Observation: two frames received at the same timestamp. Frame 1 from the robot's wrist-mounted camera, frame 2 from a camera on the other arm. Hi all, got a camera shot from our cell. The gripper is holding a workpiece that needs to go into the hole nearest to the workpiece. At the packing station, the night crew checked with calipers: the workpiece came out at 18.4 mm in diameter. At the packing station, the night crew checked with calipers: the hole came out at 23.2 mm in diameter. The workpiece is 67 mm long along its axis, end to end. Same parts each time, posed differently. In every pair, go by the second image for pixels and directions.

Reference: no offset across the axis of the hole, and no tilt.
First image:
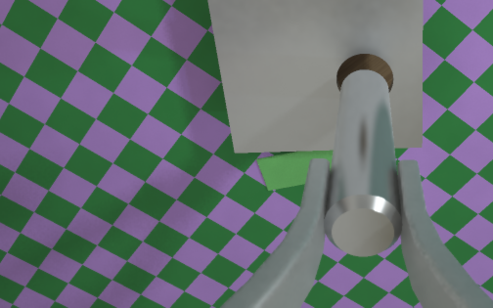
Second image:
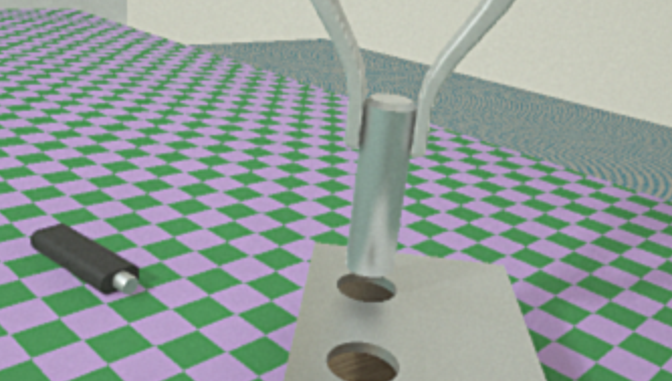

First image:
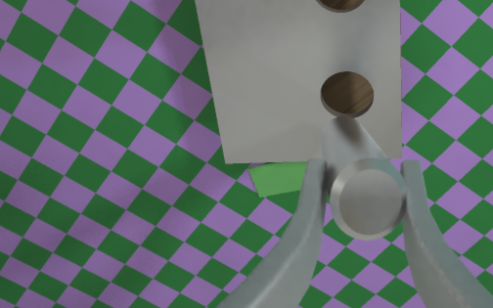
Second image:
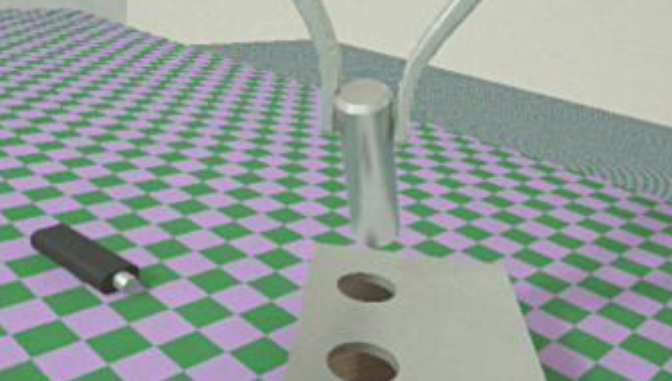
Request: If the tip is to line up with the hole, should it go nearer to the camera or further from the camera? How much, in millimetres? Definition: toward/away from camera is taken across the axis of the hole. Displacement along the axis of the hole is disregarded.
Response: 8.1 mm nearer
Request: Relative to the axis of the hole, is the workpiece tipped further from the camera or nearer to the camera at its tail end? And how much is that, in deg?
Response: 24° nearer
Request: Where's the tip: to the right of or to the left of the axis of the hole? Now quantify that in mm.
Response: 0.8 mm right
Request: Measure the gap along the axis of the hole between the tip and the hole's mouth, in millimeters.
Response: 19.4
